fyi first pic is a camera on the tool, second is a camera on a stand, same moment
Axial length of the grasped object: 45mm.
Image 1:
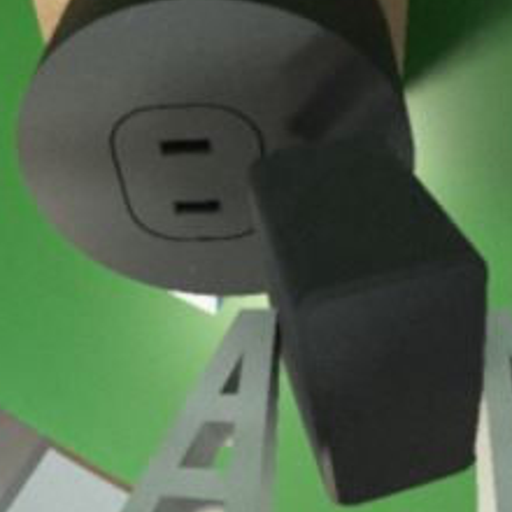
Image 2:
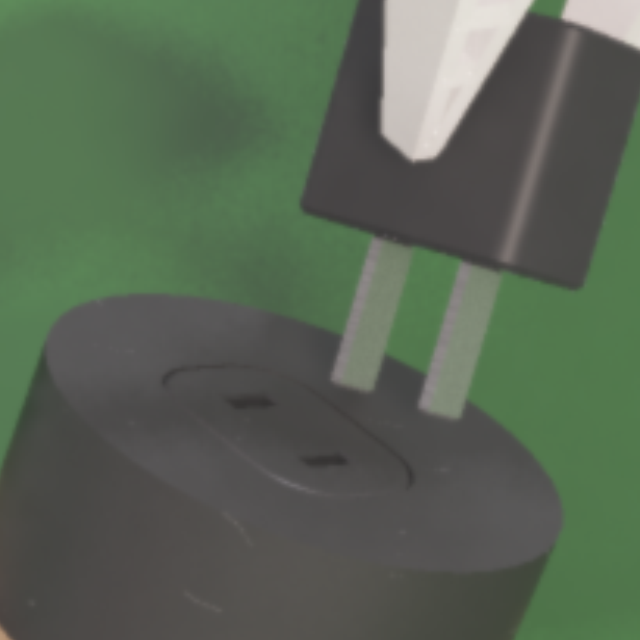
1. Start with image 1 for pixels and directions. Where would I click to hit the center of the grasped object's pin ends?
[298, 187]
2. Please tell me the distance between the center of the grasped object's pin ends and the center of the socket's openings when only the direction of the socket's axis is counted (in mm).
2.6 mm
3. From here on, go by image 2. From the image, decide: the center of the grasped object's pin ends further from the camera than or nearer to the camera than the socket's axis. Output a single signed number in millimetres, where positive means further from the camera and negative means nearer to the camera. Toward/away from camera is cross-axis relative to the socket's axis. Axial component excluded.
12.6
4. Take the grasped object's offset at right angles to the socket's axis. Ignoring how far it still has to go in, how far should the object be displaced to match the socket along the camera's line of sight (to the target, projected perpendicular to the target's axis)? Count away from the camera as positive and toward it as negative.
-12.6 mm
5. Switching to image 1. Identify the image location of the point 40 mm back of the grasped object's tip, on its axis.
[387, 368]
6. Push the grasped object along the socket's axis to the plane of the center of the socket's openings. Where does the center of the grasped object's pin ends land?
[297, 175]
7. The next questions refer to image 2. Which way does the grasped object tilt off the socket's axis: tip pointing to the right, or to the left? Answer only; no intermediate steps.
right
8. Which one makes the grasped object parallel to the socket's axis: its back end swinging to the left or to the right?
right
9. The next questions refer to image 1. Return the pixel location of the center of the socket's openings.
[192, 178]
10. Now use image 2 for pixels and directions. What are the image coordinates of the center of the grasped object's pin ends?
[394, 402]
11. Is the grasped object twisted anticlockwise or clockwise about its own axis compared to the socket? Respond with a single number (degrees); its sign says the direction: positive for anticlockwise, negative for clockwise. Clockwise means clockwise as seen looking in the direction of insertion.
3
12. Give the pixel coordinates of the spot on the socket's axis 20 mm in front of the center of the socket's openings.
[350, 269]
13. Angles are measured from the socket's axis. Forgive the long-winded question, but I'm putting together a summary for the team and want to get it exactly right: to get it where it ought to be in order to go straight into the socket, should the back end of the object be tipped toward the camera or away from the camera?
Toward
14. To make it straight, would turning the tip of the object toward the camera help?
No
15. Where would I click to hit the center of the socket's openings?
[288, 429]
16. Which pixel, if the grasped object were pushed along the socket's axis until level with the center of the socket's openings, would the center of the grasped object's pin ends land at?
[386, 421]
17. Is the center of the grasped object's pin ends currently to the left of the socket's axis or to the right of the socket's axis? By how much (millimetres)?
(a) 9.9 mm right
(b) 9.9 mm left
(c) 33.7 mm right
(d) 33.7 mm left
a
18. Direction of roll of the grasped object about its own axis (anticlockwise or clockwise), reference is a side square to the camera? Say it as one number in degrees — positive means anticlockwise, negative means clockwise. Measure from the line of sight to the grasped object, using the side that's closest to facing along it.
-35
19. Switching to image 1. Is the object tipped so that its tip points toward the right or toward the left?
Its tip points toward the left.
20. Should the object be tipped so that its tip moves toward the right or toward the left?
Its tip should move toward the right.
